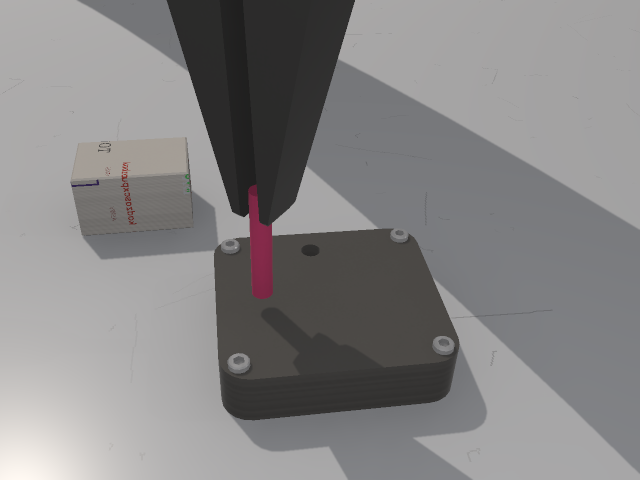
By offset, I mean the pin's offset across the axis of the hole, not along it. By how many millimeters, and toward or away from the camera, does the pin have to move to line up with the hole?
28 mm away from the camera.
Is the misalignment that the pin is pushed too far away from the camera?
No
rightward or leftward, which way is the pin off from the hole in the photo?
leftward
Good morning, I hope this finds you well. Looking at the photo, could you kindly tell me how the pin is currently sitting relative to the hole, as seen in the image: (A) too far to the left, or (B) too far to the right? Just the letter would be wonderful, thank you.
A
